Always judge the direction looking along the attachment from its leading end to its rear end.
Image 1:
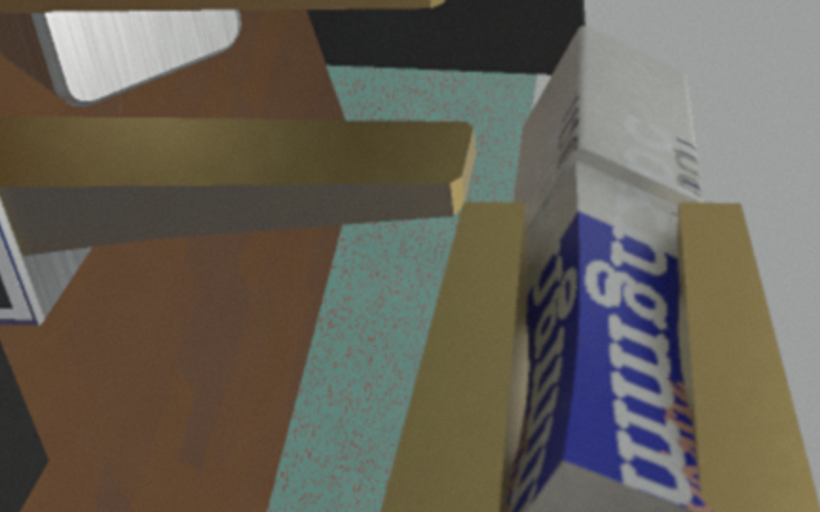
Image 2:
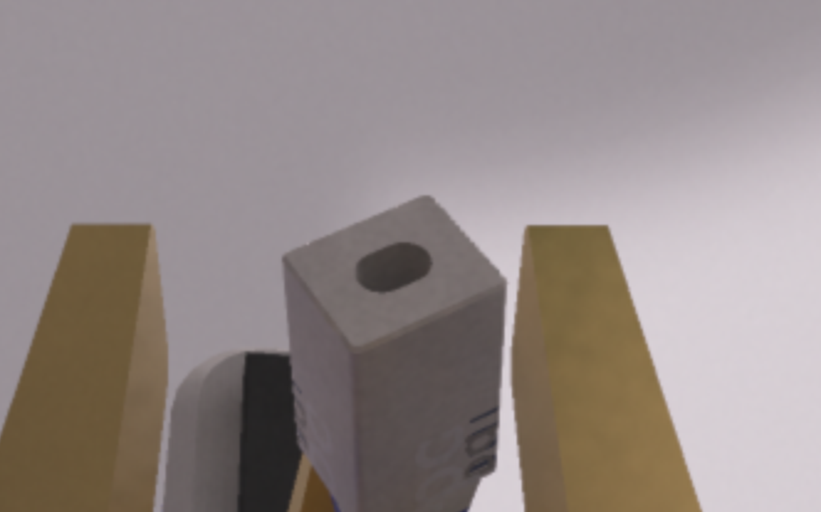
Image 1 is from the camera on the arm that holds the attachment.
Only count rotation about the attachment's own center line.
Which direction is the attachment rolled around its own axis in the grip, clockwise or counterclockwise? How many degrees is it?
counterclockwise, 28.2°

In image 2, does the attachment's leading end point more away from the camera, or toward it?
toward
